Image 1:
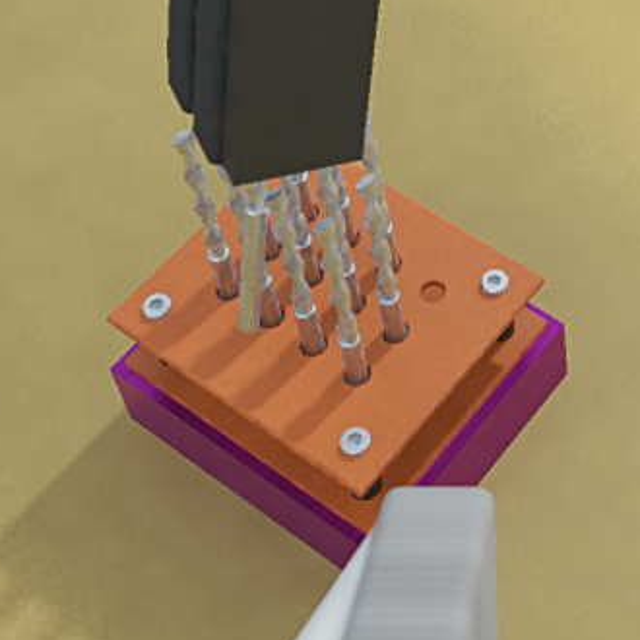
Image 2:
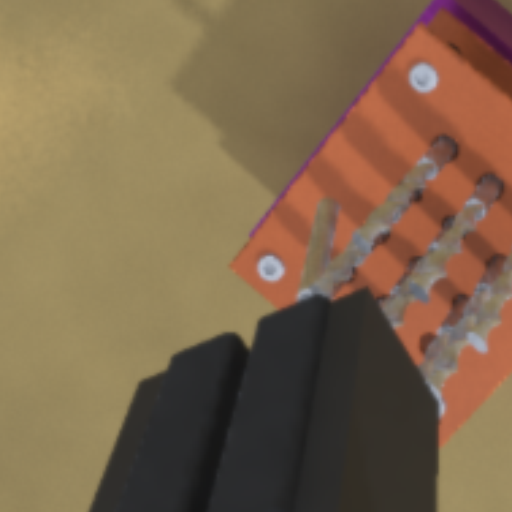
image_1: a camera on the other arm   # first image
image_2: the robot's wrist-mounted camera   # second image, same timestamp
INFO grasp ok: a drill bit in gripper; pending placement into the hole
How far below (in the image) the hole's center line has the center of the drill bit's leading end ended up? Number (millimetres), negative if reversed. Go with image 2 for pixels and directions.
-25.3
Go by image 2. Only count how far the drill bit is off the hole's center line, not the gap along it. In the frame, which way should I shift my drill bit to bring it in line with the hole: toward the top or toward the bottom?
bottom
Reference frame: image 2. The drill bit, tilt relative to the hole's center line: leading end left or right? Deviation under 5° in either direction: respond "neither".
left
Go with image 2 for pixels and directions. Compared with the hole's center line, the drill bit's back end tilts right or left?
right
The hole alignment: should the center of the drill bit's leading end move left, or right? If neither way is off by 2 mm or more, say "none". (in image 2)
right
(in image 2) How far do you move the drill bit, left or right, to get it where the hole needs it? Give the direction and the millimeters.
11.6 mm right
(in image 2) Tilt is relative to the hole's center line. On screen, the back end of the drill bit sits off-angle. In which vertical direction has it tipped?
Down
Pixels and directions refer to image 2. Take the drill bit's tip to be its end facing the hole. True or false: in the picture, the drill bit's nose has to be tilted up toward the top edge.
False
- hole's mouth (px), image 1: (431, 291)
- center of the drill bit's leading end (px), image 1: (248, 326)
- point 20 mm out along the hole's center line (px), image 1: (419, 216)
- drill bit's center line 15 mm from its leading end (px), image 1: (253, 249)
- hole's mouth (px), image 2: (429, 345)
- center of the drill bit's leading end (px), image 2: (328, 206)
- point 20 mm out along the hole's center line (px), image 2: (391, 410)
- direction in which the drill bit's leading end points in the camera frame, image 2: [0.00, -0.41, 0.91]
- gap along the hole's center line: 11.3 mm
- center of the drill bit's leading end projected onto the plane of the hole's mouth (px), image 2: (354, 181)
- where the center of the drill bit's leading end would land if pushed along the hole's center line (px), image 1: (260, 366)
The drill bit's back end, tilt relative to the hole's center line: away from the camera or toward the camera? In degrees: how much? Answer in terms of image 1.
10° away
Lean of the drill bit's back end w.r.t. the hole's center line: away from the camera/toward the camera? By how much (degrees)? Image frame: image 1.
10° away
